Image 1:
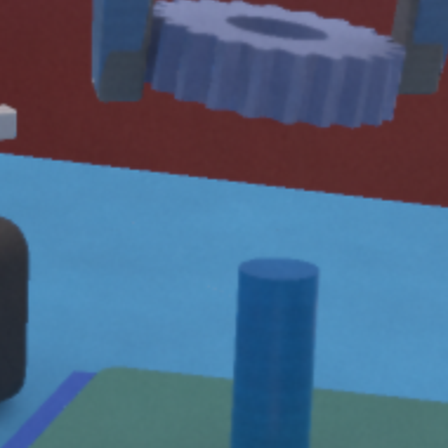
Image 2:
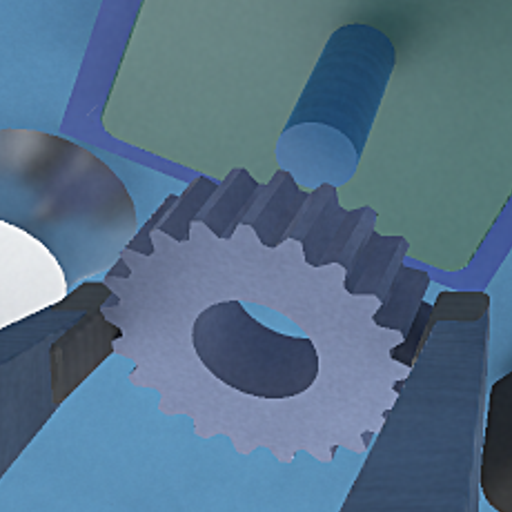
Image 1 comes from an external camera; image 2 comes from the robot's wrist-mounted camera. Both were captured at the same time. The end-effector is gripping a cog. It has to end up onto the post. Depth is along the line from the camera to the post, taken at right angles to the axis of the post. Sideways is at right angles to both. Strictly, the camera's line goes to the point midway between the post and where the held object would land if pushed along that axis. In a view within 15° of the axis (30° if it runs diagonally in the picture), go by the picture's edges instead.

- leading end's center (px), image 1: (264, 94)
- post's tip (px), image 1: (279, 268)
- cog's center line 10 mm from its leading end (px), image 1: (276, 31)
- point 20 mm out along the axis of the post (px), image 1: (285, 145)
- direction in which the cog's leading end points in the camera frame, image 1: [-0.13, 0.94, 0.32]
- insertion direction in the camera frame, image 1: [0.00, 0.94, 0.33]
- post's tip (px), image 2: (316, 156)
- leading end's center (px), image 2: (290, 292)
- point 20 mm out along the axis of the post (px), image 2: (280, 241)
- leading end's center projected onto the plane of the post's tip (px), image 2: (339, 167)
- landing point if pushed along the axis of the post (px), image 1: (255, 265)
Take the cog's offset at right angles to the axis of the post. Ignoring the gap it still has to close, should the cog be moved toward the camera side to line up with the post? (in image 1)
Yes
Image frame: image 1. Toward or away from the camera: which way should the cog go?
Toward the camera
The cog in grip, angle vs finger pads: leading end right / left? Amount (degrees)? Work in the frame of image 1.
left, 7.8°
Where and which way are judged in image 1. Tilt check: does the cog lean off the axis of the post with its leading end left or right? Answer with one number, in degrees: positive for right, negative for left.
-7.6
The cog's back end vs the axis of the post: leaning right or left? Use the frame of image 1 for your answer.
right
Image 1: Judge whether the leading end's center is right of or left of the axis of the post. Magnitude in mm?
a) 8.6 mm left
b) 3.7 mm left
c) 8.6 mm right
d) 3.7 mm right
b
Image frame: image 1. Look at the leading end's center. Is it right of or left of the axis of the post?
left
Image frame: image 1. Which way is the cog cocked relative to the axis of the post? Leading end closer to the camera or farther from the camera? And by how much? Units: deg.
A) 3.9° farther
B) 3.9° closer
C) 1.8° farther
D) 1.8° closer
D
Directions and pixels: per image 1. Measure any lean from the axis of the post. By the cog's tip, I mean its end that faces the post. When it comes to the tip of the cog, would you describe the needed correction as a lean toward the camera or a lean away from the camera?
Away
